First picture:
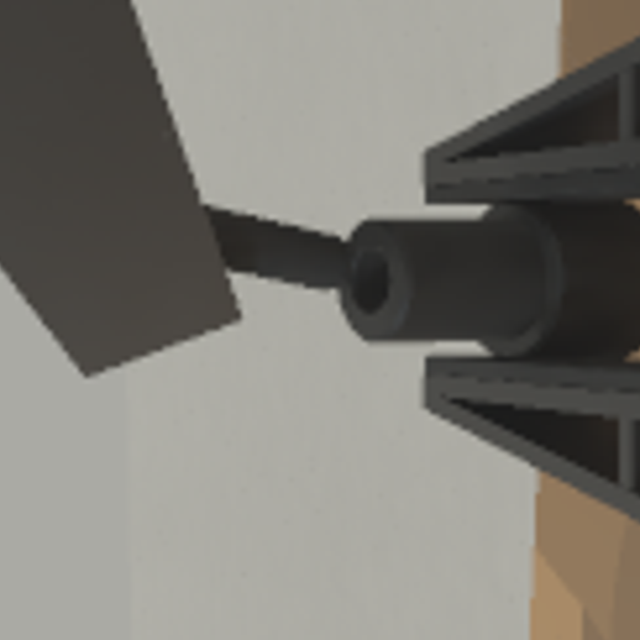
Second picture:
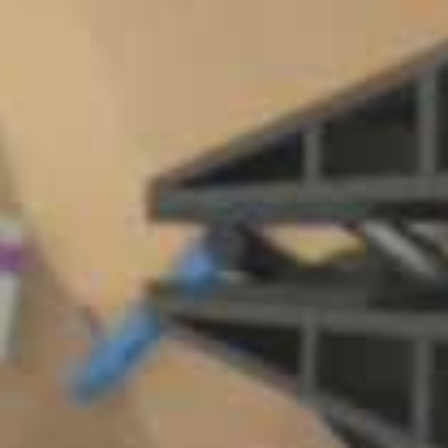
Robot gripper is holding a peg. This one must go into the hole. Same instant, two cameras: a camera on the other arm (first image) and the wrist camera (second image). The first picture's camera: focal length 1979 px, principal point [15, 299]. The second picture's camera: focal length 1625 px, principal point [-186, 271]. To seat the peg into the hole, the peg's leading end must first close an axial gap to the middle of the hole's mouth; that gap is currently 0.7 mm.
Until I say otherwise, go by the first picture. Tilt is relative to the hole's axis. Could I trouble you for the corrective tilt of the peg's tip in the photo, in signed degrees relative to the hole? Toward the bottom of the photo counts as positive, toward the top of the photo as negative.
-10°
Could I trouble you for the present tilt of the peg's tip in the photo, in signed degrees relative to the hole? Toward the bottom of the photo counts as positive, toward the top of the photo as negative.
+10°
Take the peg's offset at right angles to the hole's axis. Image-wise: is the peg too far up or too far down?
Too far up
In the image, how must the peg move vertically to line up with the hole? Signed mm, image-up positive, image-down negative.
-1.2 mm
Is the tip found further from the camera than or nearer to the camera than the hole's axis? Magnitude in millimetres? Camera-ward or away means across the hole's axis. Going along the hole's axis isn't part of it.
3.6 mm further
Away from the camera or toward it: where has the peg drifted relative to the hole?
Away from it
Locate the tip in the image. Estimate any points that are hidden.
[334, 264]
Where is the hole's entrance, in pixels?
[369, 280]
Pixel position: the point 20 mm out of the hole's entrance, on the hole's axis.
[134, 280]
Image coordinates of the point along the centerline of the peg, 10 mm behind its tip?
[227, 240]
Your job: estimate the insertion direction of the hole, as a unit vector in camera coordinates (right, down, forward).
[0.91, -0.01, 0.42]
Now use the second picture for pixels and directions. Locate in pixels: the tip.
[291, 276]
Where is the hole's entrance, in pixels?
[313, 305]
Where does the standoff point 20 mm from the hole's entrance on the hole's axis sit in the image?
[241, 309]
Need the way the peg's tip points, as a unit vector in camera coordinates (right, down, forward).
[0.47, 0.11, 0.88]
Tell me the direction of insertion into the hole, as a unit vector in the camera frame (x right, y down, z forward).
[0.60, 0.00, 0.80]
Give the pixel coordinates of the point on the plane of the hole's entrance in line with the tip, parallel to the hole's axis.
[293, 276]
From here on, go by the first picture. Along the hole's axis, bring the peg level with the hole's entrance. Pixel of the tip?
[341, 264]
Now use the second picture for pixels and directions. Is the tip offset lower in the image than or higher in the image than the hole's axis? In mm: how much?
3.2 mm higher
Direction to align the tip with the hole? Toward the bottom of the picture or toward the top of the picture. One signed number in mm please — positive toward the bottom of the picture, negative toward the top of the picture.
+3.2
